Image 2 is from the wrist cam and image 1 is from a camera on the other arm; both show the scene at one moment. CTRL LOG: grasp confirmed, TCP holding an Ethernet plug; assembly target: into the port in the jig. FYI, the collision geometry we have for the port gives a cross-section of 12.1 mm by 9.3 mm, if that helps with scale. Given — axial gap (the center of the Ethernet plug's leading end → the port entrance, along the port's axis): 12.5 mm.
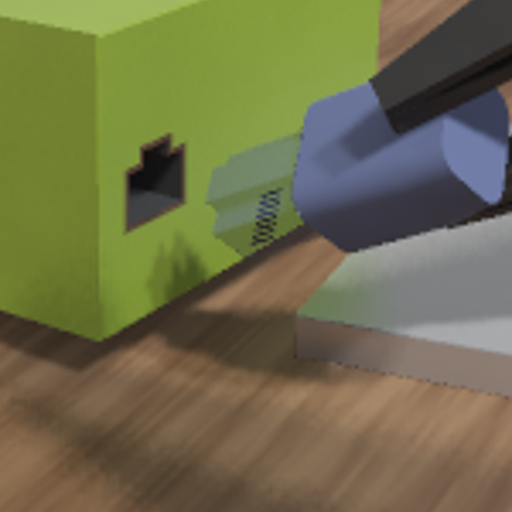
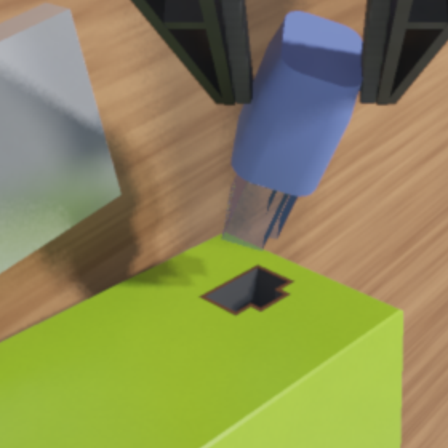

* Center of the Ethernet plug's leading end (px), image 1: (236, 208)
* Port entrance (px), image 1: (155, 187)
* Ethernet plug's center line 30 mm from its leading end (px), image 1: (435, 144)
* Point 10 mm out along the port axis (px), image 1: (220, 203)
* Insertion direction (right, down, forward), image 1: [-0.80, -0.23, 0.56]
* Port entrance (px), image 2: (247, 289)
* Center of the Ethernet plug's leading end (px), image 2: (245, 219)
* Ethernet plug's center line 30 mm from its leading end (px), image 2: (309, 78)
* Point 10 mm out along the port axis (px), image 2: (245, 234)
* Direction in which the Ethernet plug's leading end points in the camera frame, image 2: [-0.34, 0.75, 0.56]
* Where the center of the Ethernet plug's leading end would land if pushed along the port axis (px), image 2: (247, 288)
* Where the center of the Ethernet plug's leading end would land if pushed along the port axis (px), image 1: (155, 188)
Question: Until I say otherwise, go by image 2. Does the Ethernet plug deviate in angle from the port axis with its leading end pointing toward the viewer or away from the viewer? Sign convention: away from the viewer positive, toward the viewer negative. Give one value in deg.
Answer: 20
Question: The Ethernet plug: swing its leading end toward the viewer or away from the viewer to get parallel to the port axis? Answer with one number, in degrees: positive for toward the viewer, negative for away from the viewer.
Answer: 20
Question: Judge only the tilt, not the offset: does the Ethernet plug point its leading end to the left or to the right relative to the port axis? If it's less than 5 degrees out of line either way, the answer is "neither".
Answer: Left
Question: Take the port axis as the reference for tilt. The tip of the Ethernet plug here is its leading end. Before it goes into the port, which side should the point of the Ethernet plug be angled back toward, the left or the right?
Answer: It should be angled back toward the right.
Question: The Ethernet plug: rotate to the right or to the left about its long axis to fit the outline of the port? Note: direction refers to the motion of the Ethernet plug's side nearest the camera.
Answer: Left
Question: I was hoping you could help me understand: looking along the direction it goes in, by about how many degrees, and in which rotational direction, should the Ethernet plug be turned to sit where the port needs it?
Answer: 42° clockwise
